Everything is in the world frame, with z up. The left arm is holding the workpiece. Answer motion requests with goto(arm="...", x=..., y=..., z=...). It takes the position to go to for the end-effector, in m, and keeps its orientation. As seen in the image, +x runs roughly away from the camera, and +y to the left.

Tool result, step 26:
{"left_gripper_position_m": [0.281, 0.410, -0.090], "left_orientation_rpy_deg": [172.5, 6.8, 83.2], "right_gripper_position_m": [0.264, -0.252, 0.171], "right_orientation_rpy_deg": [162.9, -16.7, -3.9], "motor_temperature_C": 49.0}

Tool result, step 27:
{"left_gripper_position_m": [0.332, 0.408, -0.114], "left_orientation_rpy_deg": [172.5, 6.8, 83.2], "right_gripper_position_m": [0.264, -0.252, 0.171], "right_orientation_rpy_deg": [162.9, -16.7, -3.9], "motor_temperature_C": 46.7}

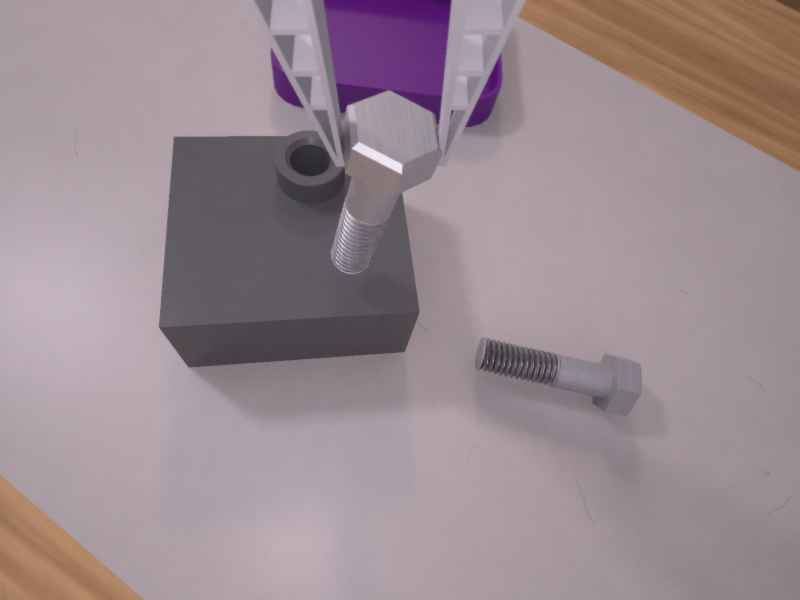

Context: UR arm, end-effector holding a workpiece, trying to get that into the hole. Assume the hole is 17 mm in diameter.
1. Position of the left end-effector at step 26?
[0.281, 0.410, -0.090]
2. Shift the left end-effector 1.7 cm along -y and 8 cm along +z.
goto(arm="left", x=0.332, y=0.391, z=-0.034)
